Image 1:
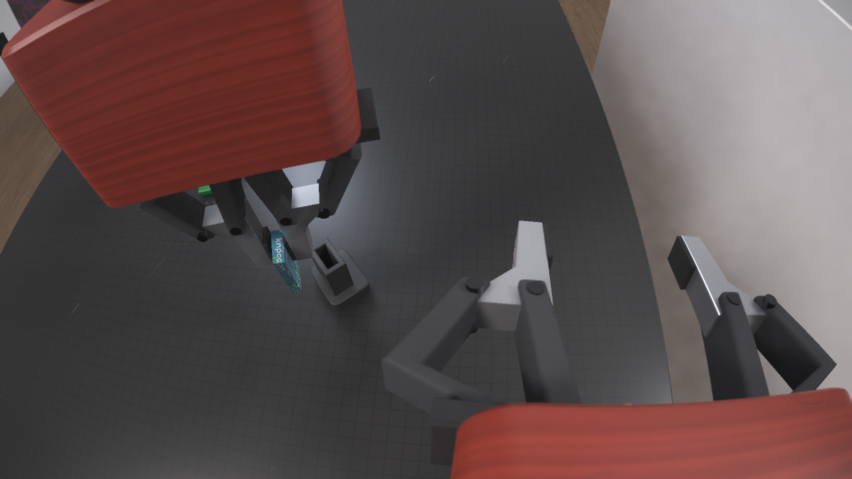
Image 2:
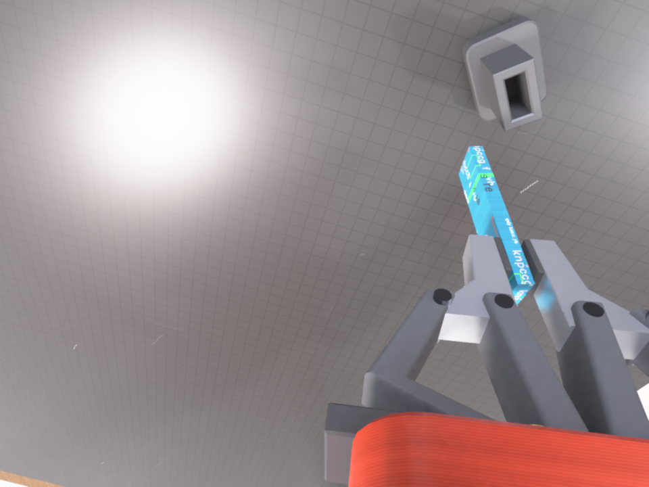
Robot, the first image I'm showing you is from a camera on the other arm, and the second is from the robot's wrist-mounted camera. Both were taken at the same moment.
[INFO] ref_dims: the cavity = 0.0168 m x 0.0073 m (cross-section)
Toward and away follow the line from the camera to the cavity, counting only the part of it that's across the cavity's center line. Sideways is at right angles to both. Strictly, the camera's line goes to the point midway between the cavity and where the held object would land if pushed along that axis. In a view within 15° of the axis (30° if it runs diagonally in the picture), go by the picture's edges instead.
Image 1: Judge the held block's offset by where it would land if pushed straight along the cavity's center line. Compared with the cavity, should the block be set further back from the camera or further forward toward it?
Further back

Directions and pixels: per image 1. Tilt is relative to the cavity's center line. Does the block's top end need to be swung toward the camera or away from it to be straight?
The top end needs to be swung away from the camera.

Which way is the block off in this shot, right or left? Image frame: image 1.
It's off to the left.

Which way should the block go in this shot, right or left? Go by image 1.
It should go right.

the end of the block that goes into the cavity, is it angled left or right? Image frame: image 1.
left

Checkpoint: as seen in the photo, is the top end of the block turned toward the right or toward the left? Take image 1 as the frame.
right

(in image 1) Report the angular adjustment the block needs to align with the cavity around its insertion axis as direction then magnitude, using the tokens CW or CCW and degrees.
CCW 25.7

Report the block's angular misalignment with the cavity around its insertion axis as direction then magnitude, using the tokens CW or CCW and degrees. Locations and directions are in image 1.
CW 25.7
